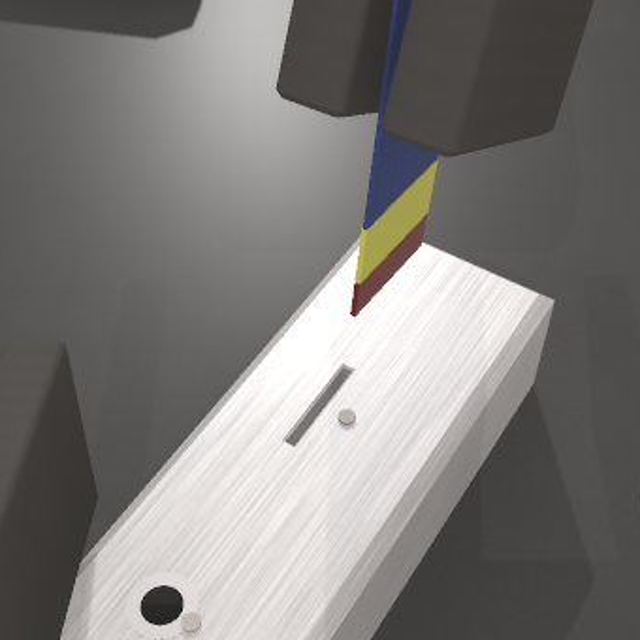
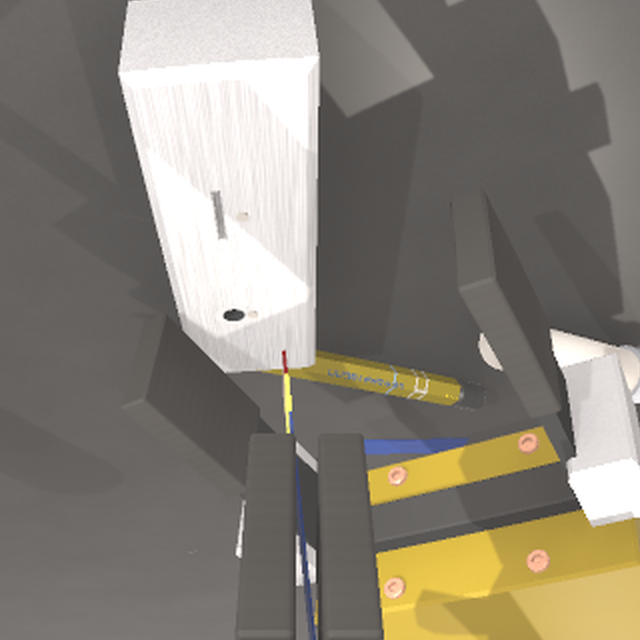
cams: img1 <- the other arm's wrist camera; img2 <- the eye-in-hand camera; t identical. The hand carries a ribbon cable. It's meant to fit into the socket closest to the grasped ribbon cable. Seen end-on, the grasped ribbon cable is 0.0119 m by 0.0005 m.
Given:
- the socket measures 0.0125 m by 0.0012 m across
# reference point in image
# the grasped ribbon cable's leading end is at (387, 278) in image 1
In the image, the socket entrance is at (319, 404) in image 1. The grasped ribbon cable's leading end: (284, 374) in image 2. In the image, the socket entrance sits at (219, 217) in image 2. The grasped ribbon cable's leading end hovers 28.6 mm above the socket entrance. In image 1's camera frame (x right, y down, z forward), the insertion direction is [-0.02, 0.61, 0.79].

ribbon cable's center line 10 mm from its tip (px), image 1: (401, 193)
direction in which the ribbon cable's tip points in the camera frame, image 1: [-0.10, 0.65, 0.75]
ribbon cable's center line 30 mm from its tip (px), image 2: (304, 567)
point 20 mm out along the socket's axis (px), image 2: (221, 320)
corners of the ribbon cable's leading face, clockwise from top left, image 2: (282, 350), (285, 350), (286, 395), (283, 395)
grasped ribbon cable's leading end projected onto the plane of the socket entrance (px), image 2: (274, 222)
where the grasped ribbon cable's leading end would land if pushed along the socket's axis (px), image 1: (375, 451)

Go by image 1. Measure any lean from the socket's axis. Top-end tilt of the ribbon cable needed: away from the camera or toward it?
The top end needs tilting 3.8° toward the camera.

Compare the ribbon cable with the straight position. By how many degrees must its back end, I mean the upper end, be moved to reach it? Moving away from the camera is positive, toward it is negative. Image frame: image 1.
-3.8°

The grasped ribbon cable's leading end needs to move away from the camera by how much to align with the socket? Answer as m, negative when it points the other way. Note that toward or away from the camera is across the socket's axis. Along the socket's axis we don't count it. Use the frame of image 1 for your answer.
+0.006

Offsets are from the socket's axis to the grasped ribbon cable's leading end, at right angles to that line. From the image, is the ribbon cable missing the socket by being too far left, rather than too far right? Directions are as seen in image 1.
No

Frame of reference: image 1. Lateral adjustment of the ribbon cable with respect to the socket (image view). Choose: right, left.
Left

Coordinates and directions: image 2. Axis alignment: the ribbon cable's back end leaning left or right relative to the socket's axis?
right

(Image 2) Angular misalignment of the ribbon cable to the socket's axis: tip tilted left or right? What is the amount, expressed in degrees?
left, 1.5°
